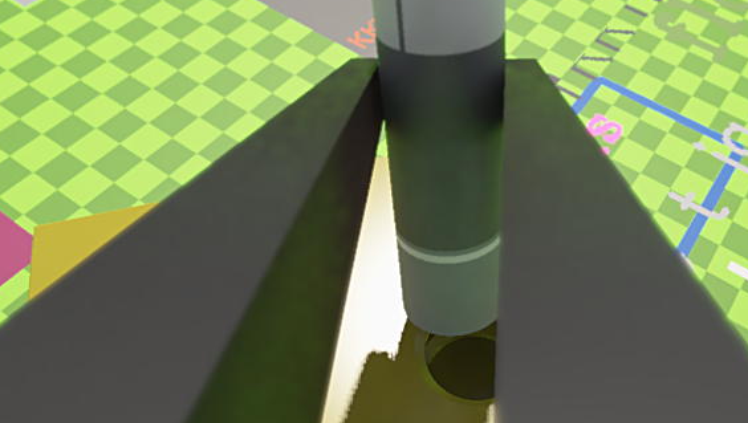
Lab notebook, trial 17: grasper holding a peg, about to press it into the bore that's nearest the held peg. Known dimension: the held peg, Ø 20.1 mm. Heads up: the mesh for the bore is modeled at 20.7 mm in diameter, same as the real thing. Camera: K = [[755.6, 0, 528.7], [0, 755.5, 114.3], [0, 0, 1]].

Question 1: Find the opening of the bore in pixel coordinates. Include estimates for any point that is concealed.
(477, 344)

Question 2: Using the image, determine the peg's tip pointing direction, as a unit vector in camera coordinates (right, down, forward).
[-0.01, 0.86, 0.51]

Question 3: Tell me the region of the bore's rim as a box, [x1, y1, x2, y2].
[424, 296, 529, 396]

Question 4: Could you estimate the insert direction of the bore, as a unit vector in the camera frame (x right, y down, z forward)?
[-0.09, 0.67, 0.74]

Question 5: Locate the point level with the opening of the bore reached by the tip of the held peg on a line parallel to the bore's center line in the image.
(454, 316)

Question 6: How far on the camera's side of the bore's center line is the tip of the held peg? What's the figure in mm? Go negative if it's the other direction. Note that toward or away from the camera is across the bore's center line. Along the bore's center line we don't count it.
-5.6

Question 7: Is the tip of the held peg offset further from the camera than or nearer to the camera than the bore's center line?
further

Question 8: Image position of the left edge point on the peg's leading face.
(412, 303)

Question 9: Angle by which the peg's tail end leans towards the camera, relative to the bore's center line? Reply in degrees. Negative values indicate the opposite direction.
-17

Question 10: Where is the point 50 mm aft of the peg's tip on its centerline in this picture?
(443, 75)

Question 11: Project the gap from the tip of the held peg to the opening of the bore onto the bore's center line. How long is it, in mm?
5.7 mm

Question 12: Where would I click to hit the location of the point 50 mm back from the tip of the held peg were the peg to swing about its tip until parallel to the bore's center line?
(462, 137)

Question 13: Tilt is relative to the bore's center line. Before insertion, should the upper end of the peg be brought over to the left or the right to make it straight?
right

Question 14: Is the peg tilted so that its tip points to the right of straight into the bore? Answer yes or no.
yes

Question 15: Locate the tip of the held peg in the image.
(455, 302)
